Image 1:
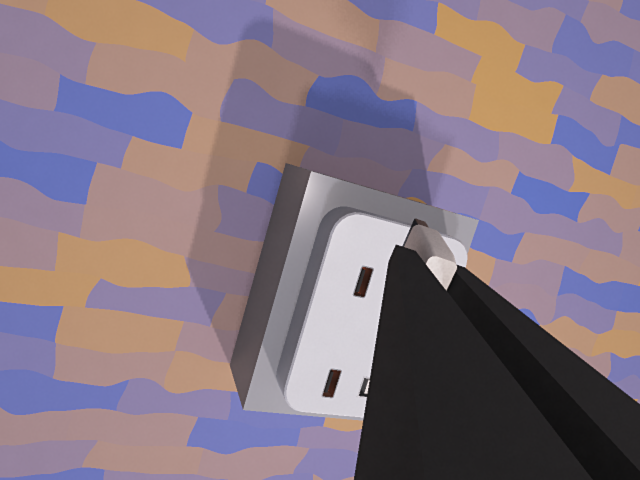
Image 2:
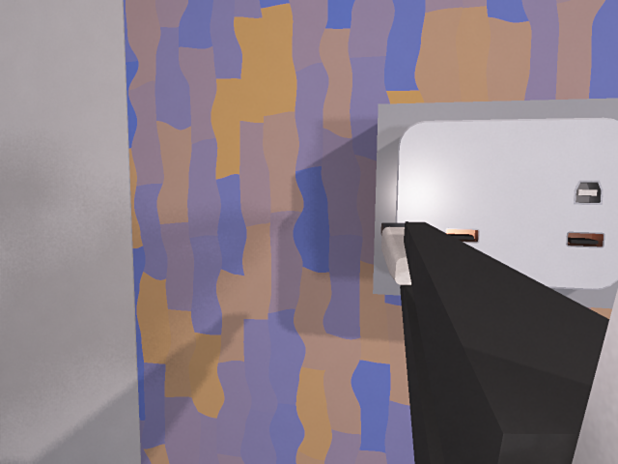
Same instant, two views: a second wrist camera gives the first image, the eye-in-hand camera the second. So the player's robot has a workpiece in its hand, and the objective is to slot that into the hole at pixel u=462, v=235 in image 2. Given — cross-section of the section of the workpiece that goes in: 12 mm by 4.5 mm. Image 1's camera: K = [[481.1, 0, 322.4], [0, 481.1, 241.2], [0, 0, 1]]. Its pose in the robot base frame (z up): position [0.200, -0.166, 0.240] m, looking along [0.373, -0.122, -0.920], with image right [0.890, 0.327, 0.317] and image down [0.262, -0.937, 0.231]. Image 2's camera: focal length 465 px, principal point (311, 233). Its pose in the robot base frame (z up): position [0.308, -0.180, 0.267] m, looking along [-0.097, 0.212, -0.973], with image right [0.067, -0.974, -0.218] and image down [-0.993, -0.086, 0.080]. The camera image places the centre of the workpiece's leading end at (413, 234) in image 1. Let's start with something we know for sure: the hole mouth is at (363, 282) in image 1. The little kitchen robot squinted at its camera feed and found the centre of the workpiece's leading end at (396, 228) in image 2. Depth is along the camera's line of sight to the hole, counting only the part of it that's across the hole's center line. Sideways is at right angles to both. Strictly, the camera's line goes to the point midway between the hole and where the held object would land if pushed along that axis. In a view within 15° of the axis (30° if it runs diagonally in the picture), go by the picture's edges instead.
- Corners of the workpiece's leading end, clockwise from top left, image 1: (414, 217), (425, 221), (412, 250), (401, 246)
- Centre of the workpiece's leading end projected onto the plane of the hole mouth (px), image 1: (389, 223)
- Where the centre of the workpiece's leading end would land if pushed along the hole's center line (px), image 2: (398, 225)
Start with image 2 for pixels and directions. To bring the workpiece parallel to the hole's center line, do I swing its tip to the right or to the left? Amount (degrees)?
Right, 12 degrees
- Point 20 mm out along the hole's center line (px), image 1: (384, 298)
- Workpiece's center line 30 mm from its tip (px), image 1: (430, 267)
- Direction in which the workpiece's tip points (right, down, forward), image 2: [0.01, -0.35, 0.93]
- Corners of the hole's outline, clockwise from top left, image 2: (446, 229), (478, 230), (478, 242), (446, 241)
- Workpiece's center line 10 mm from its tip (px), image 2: (401, 237)
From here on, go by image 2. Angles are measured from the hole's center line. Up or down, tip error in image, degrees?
Up 16°
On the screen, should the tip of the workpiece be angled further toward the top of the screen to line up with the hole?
No
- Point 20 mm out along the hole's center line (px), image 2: (467, 240)
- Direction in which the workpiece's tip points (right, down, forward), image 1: [0.01, -0.35, 0.93]
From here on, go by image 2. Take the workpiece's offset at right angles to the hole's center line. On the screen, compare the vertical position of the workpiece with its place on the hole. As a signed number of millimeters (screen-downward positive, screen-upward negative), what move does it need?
+4.0 mm
